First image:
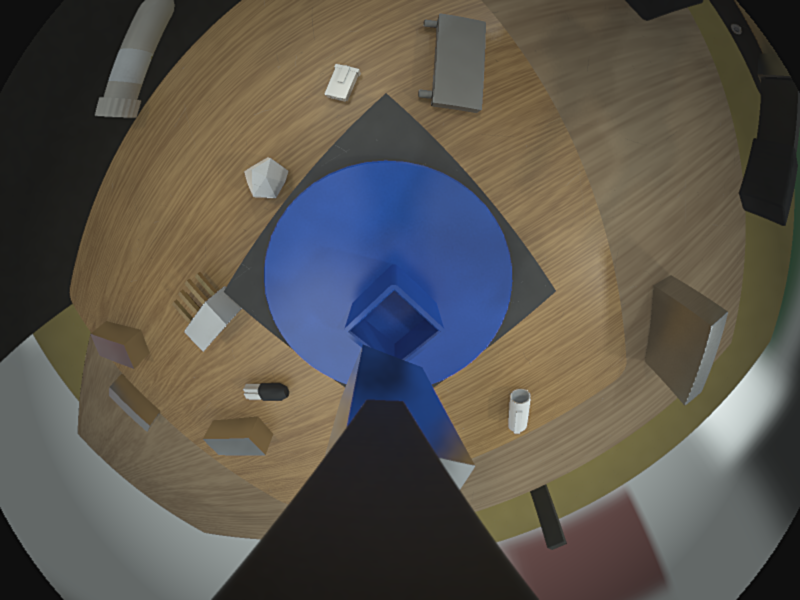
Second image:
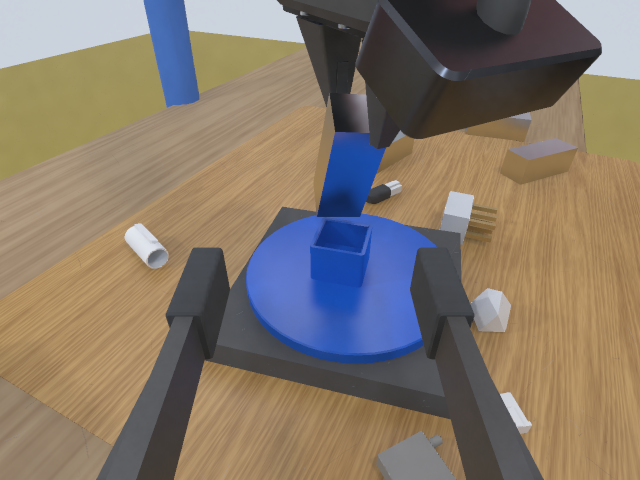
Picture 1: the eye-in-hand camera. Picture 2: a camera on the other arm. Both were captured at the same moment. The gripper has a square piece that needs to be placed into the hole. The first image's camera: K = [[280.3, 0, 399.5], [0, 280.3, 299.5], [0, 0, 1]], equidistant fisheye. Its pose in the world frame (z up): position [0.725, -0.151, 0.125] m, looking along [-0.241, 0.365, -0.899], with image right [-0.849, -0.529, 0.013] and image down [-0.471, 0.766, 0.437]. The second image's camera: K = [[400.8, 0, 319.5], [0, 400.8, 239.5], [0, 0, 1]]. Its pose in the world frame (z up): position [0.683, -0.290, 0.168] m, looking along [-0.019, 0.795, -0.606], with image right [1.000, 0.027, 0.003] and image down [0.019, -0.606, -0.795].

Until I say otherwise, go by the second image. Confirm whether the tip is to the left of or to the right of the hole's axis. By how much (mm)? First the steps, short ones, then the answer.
Tip at x=336, y=199, hole at x=342, y=235
Gap along the axis ≈ 14.6 mm
Pushed straight in, it lands at x=335, y=218
Its miss has a component of 7.4 px to the left
Scale that way ≈ 1.61 px/mm
Offset = 7.4 / 1.61 = 4.6 mm
=> left, 4.6 mm
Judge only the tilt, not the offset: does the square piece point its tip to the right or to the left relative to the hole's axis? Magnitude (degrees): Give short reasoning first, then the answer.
Tip at x=336, y=199
50 mm back along its center line: x=352, y=140
If it were straight, that would be at x=338, y=120
The difference has a component of 14.0 px to the right
At about 1.9 px/mm, that's 14.0 / 1.9 = 7.4 mm
Its rear end leans asin(7.4 / 50) = 9° that way, so its tip points to the left
=> left, 9 deg
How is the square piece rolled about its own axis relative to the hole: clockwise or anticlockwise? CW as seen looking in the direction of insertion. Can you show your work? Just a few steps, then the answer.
Across its tip, its midline runs from x=314, y=199 to x=357, y=199
Matched to the hole, that would run from x=315, y=192 to x=356, y=205
So it's rolled about 21° anticlockwise
=> anticlockwise
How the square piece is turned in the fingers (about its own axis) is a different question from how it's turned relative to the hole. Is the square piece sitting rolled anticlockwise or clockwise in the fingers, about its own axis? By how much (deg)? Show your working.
Across its tip, its midline runs from x=314, y=199 to x=357, y=199
Square in the fingers, that would run from x=317, y=205 to x=354, y=193
So it's rolled about 21° clockwise
=> clockwise, 21 deg
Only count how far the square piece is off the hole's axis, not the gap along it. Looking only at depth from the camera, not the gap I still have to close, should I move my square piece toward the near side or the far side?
Toward the near side.
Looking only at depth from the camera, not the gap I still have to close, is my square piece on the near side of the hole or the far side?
It's on the far side.
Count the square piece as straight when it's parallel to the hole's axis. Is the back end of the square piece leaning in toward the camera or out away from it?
toward
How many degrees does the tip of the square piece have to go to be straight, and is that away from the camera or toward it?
21°, toward the camera
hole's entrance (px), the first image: x=394, y=332
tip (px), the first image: x=380, y=384
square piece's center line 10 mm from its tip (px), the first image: x=381, y=393
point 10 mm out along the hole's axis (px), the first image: x=394, y=345
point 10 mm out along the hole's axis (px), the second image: x=342, y=221
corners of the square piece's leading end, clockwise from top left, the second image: x=313, y=182, x=354, y=182, x=360, y=217, x=316, y=216
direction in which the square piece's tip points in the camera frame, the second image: [-0.13, 0.52, 0.84]
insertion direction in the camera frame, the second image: [0.00, 0.80, 0.61]
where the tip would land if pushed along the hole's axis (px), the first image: x=382, y=362
